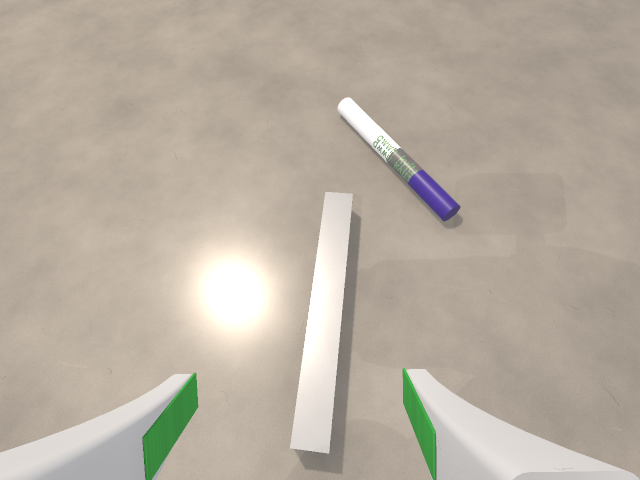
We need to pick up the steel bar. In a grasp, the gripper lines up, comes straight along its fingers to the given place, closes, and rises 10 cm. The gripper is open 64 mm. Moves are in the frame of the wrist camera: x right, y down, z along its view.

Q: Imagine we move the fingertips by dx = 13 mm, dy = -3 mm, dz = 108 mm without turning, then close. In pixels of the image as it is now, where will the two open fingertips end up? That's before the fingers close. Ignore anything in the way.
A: [277, 312] and [383, 309]

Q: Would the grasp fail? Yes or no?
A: No

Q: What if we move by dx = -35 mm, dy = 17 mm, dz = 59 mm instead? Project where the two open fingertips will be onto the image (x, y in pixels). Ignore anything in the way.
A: [165, 374] and [300, 371]

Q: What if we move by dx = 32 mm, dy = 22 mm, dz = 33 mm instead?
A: [305, 409] and [465, 406]
